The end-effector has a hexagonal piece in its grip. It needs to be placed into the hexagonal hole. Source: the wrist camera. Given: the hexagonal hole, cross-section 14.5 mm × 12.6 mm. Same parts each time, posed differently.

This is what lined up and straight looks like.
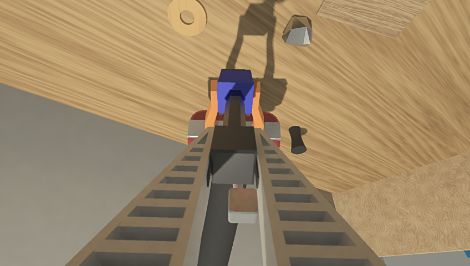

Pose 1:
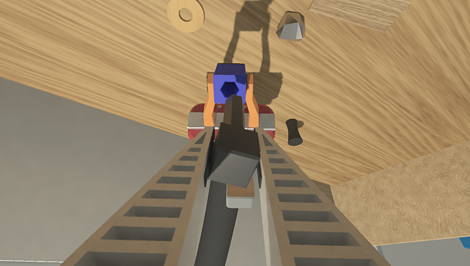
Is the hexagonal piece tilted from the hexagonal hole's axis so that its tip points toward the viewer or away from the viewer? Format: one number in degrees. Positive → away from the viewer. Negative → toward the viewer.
0

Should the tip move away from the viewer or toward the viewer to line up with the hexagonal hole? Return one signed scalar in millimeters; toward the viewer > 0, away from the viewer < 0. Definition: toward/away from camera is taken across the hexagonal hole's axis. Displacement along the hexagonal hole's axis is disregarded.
-1

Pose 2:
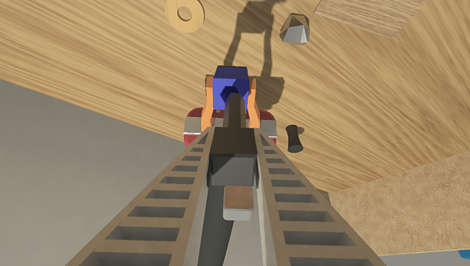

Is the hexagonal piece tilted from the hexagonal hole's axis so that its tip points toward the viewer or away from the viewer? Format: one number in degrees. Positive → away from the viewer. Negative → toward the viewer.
-3

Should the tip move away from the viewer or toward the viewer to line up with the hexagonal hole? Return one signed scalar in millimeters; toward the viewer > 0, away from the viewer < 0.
0

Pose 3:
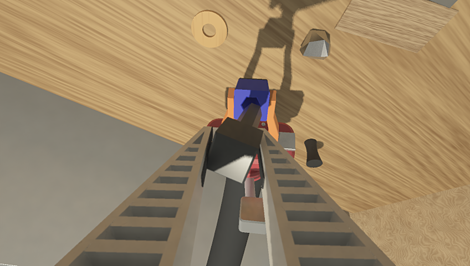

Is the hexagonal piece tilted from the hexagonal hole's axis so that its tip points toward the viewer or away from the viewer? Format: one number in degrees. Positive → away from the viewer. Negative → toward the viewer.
5

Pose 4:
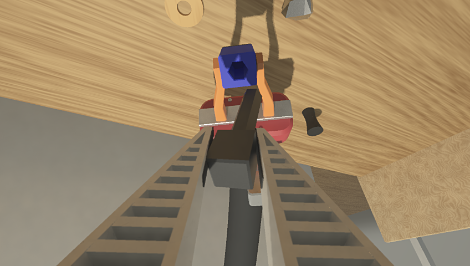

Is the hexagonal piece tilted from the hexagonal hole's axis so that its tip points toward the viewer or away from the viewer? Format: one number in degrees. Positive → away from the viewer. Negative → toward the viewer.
-7

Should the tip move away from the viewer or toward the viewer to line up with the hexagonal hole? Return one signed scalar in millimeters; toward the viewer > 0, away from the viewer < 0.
13

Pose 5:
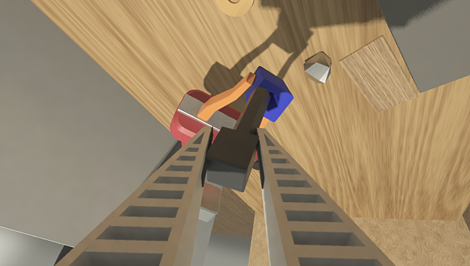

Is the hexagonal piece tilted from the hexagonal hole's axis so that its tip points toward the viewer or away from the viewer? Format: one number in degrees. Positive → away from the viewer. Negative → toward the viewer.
-4

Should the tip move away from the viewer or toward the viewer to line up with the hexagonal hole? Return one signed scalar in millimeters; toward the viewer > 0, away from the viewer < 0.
-9

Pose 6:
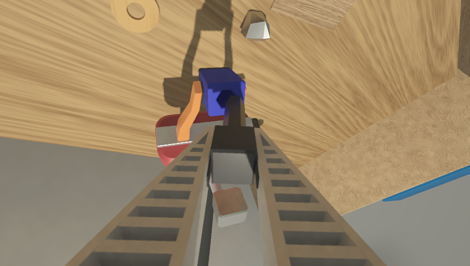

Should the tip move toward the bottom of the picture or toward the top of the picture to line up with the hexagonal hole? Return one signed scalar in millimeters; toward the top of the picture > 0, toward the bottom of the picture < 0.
3

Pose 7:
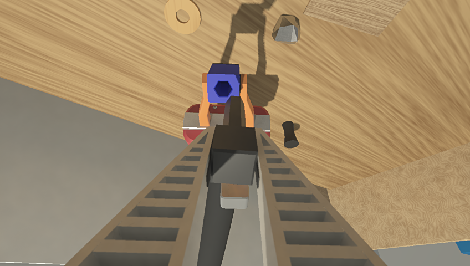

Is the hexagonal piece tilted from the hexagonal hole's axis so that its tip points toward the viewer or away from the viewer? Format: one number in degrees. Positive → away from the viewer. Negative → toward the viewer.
0
